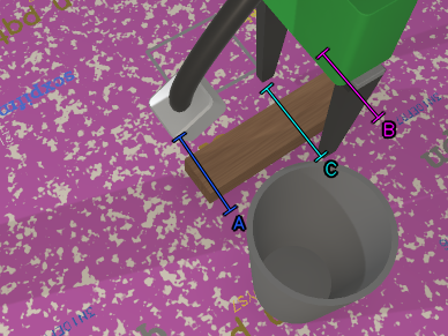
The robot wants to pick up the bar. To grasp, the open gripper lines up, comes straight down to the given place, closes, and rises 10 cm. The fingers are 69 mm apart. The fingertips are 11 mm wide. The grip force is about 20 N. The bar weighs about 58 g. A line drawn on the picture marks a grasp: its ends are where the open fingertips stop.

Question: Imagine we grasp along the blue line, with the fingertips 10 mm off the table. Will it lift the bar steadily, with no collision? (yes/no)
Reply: yes
